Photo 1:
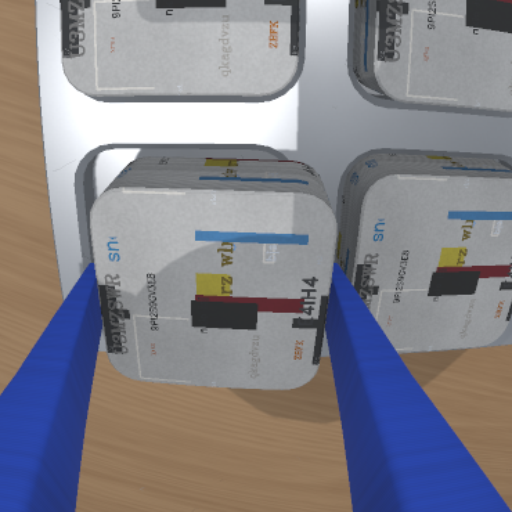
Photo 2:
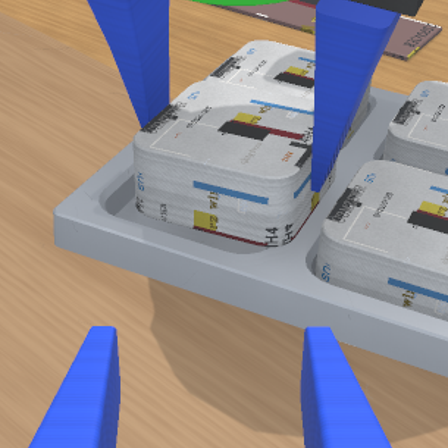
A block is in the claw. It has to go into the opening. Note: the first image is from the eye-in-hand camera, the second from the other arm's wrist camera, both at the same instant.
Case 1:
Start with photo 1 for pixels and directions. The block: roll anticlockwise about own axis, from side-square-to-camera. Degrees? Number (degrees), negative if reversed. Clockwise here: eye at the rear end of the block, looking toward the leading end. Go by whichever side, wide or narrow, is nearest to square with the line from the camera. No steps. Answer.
9
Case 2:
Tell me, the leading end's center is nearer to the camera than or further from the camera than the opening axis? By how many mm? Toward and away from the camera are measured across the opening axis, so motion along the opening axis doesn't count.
2 mm nearer
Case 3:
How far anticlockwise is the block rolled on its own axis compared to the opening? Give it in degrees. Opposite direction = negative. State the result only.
0
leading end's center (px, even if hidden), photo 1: [219, 252]
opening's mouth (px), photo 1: [185, 250]
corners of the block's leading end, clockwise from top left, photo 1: [119, 157], [323, 163], [306, 333], [133, 324]
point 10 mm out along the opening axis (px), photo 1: [182, 266]
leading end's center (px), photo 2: [238, 191]
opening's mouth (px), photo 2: [211, 189]
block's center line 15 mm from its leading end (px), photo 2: [238, 151]
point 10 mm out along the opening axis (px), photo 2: [212, 163]
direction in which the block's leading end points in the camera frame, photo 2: [-0.01, 0.84, 0.54]
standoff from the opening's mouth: 2 mm
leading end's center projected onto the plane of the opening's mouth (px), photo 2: [237, 196]
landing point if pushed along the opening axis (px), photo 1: [219, 249]
